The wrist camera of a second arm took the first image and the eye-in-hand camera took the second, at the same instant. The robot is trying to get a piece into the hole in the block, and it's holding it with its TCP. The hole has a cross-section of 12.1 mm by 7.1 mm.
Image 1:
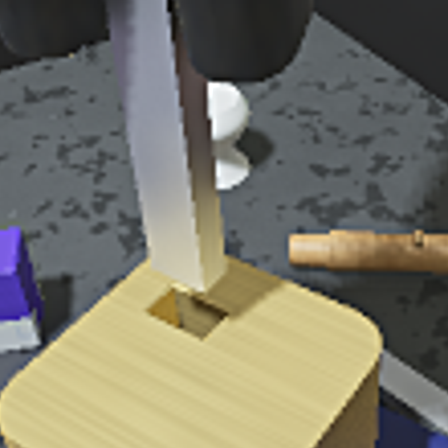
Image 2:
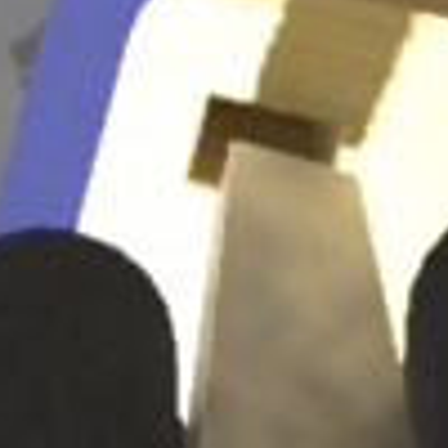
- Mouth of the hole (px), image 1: [187, 310]
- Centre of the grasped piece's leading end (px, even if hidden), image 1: [189, 272]
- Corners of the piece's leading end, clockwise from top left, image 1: [156, 269], [175, 253], [222, 275], [203, 292]
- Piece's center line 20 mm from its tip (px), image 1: [174, 169]
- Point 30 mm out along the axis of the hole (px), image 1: [165, 162]
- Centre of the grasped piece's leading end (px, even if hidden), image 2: [286, 191]
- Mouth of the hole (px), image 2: [265, 153]
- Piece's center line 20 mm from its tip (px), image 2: [289, 274]
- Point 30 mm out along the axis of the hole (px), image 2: [264, 266]
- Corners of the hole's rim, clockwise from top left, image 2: [209, 94], [343, 128], [322, 213], [187, 179]
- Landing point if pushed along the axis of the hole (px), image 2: [285, 161]
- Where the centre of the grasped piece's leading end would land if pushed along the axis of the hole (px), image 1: [195, 315]
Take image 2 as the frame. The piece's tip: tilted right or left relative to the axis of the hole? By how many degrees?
0°
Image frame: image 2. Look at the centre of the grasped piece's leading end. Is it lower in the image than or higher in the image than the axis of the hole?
Lower
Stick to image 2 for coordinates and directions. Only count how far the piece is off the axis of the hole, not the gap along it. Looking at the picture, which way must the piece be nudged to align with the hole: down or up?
Up
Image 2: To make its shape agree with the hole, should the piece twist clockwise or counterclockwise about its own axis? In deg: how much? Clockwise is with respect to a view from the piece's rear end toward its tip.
1° counterclockwise
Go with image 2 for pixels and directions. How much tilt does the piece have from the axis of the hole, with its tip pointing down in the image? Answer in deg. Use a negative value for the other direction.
0
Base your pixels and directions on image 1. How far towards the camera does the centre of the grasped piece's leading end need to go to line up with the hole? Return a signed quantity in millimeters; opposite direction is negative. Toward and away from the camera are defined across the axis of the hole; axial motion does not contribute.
-1
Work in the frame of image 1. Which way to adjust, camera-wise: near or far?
Far.
